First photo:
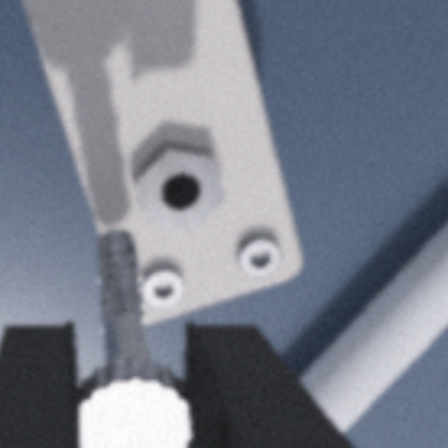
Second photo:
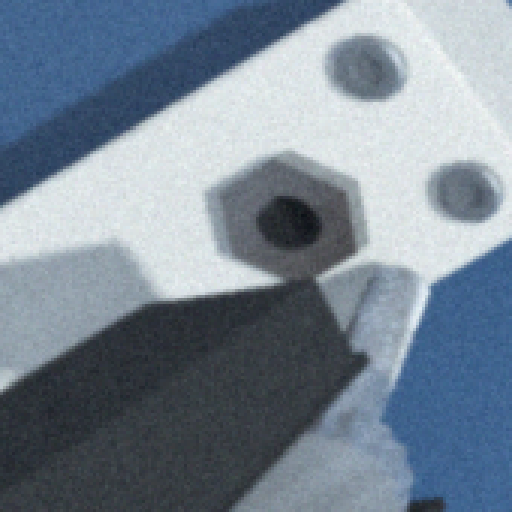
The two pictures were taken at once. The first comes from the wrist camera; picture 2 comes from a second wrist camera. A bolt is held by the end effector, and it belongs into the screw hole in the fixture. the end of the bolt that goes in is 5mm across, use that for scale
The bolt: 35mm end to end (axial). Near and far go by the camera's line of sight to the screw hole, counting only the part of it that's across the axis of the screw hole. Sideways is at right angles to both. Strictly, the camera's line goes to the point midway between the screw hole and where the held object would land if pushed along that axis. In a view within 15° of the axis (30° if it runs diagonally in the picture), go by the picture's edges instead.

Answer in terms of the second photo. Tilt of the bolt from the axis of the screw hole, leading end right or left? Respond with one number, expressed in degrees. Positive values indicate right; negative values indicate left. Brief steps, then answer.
Leading end at [398, 289]
30 mm back along its center line: [319, 468]
If it were straight, that would be at [258, 445]
The difference has a component of 51.8 px right
At about 15.64 px/mm, that's 51.8 / 15.64 = 3.3 mm
Its rear end leans asin(3.3 / 30) = 6° that way, so its leading end points left
=> -6
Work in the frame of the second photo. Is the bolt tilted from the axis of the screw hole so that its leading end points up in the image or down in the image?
Up
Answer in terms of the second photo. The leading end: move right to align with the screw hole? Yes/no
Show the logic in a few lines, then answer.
Leading end at [398, 289], screw hole at [289, 224]
Gap along the axis ≈ 0.5 mm
Pushed straight in, it lands at [400, 287]
Its miss has a component of 95.9 px right
Scale that way ≈ 12.1 px/mm
Offset = 95.9 / 12.1 = 7.9 mm
=> No
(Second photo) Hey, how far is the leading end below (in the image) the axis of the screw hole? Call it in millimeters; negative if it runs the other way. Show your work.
Leading end at [398, 289], screw hole at [289, 224]
Gap along the axis ≈ 0.5 mm
Pushed straight in, it lands at [400, 287]
Its miss has a component of 70.0 px down in the image
Scale that way ≈ 10.85 px/mm
Offset = 70.0 / 10.85 = 6.5 mm
=> 6.5
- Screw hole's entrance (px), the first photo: [180, 192]
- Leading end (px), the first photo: [116, 243]
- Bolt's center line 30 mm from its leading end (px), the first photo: [130, 397]
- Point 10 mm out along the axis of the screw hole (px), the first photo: [197, 228]
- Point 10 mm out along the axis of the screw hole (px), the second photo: [239, 262]
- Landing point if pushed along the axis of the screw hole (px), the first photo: [116, 242]
